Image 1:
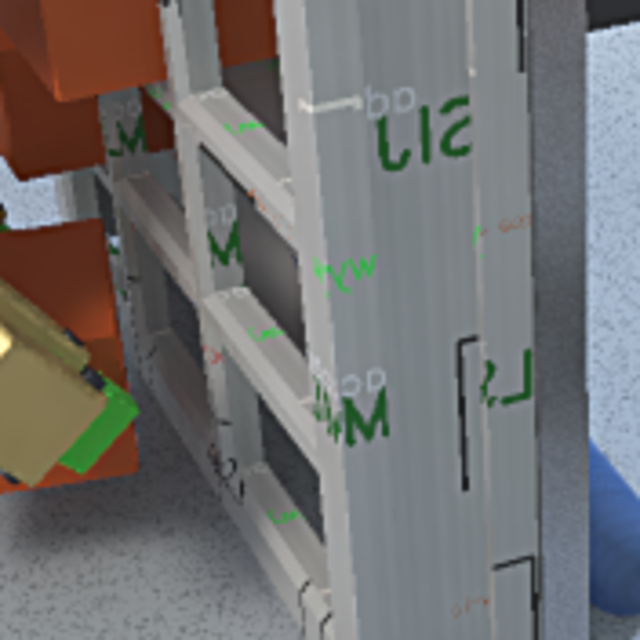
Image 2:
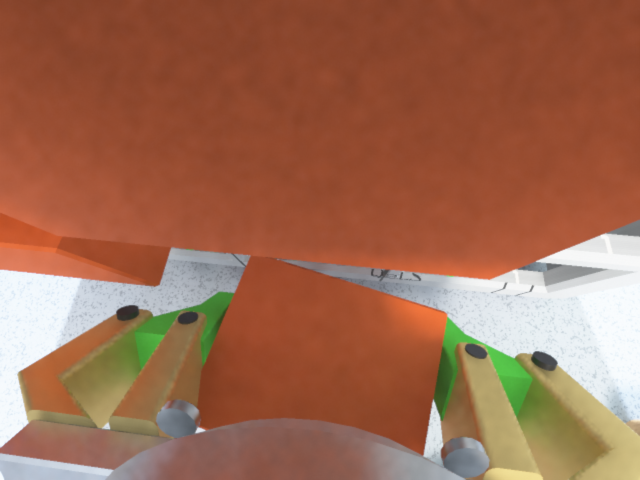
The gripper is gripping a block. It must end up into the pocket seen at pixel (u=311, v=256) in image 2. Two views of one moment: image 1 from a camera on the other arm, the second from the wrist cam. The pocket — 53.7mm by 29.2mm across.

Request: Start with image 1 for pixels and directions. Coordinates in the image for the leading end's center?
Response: [121, 338]

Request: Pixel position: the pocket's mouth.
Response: [164, 327]

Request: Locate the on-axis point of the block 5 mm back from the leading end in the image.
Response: [95, 342]

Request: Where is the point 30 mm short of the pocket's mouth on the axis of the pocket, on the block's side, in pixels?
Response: [19, 362]

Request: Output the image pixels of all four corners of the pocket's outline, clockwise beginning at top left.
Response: [120, 213], [196, 316], [213, 451], [138, 336]

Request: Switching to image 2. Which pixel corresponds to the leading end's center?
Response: [343, 290]

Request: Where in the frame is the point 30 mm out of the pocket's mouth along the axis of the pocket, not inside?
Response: [299, 349]

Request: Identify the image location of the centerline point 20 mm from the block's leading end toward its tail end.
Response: [323, 356]

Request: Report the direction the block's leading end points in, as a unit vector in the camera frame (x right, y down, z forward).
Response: [0.31, -0.90, 0.32]

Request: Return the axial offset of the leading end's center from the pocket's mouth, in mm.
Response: 11.5

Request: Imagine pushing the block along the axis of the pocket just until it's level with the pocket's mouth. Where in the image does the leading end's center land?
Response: [346, 254]

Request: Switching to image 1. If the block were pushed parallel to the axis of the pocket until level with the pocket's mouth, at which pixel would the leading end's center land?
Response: [177, 324]

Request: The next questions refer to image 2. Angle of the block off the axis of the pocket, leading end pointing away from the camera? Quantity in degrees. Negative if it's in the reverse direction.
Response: -1

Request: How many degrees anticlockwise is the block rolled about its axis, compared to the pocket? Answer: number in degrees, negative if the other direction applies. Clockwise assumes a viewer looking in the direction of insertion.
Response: 0

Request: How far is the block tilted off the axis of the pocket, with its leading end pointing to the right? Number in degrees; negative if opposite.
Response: 12

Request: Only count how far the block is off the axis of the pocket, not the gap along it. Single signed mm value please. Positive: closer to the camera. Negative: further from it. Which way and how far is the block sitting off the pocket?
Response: 6.3

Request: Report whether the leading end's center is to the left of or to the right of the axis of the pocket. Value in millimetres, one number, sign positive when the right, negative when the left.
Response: 11.4
